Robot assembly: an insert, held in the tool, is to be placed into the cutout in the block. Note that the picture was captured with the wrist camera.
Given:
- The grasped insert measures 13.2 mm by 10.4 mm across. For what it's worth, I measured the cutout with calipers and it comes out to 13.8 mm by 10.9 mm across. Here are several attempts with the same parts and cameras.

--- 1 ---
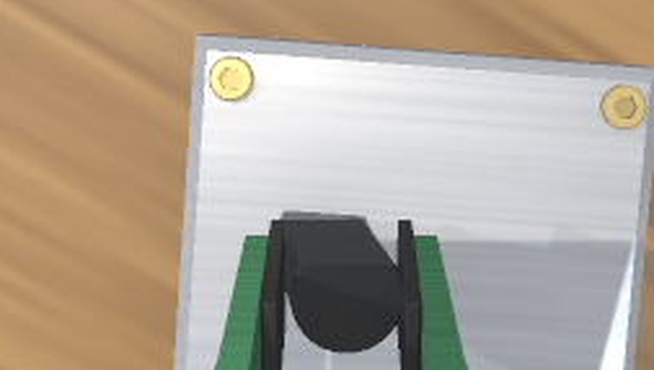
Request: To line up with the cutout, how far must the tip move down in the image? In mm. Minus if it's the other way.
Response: 0
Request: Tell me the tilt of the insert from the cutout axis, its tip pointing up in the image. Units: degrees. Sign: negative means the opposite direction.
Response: 0
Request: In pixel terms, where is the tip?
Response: [322, 246]
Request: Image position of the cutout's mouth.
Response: [323, 241]
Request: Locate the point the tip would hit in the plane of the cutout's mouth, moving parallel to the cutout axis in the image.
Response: [322, 243]

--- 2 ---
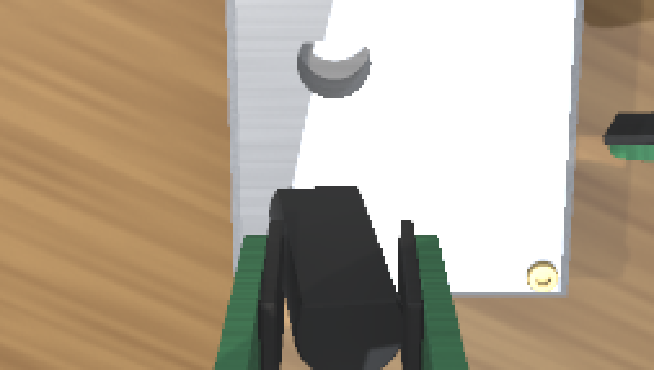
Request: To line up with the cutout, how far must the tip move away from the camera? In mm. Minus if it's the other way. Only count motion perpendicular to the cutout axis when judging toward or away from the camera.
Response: -1
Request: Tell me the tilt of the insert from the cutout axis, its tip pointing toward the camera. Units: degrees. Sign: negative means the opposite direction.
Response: 3
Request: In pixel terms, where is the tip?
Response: [316, 210]
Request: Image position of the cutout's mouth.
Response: [334, 63]
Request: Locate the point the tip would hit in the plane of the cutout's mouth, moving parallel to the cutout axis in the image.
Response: [323, 70]

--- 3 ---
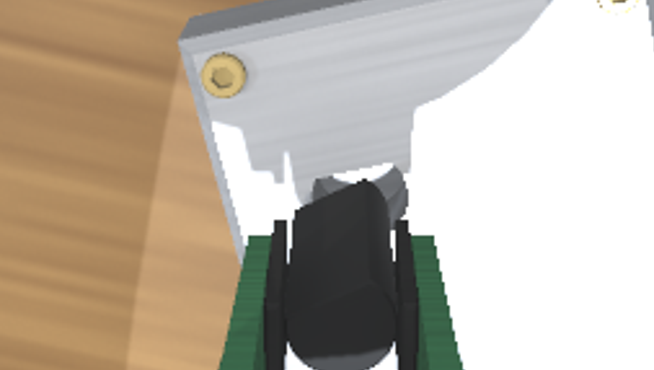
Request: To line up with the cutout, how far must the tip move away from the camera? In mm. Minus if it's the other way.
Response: 0
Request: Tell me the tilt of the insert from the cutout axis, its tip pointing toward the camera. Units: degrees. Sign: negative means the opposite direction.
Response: -1
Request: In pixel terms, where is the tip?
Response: [341, 216]
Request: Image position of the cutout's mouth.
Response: [360, 197]
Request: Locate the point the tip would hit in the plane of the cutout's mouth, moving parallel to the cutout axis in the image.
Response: [342, 198]

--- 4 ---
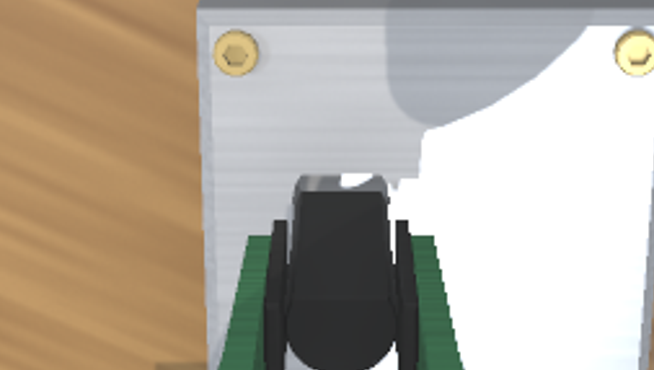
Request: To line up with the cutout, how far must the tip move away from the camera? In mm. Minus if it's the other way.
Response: 0
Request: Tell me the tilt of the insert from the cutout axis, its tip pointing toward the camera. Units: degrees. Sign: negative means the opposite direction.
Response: 0
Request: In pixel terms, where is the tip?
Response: [341, 216]
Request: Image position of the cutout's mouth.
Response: [341, 201]
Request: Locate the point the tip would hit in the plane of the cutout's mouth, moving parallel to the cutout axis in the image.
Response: [341, 201]

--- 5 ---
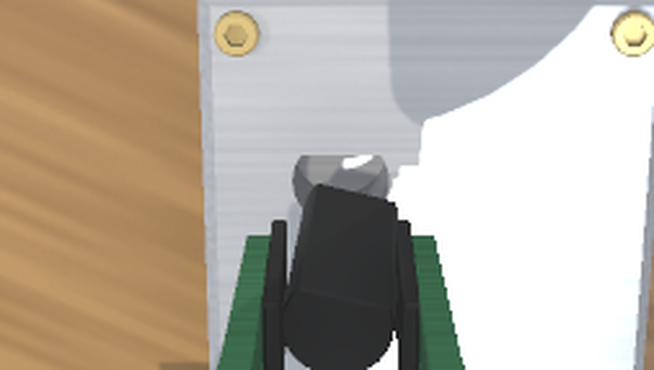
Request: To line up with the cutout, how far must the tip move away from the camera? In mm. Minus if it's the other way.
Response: -2
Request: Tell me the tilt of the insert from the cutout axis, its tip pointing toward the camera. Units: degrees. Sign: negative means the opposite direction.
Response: 0
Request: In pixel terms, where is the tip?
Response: [350, 216]
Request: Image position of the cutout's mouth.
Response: [340, 181]
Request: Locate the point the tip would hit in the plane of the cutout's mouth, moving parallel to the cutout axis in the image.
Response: [350, 194]

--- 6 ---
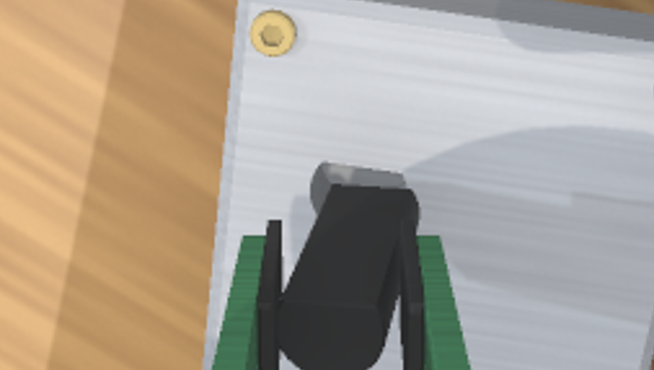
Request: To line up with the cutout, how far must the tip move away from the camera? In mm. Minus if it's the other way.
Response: 0
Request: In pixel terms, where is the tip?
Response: [372, 210]
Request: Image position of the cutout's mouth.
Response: [358, 193]
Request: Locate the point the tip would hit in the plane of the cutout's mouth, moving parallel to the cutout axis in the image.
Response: [374, 196]

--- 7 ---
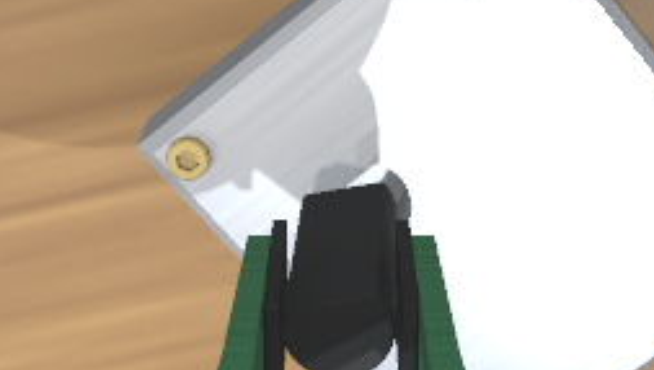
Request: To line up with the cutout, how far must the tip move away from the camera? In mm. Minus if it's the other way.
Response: 3
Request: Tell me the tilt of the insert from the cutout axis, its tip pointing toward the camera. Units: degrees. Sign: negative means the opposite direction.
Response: 2
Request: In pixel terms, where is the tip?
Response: [349, 212]
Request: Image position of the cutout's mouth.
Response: [363, 207]
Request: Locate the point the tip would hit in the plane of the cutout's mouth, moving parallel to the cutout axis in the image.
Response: [348, 188]

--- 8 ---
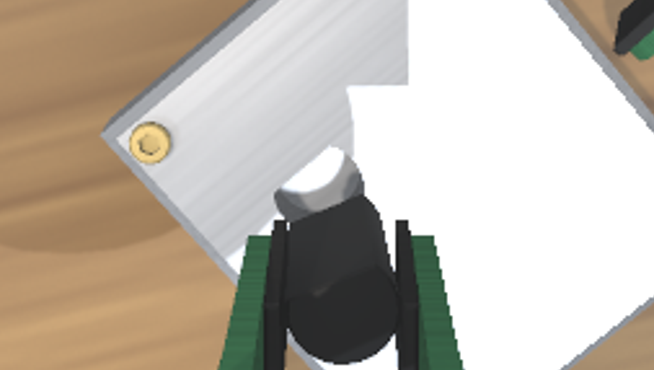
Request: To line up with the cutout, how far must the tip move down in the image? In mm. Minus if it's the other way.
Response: -1
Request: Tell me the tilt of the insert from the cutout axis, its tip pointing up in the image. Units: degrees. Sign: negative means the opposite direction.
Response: 0
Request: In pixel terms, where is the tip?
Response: [335, 232]
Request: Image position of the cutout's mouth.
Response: [319, 189]
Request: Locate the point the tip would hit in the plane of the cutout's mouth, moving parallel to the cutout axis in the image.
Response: [332, 199]
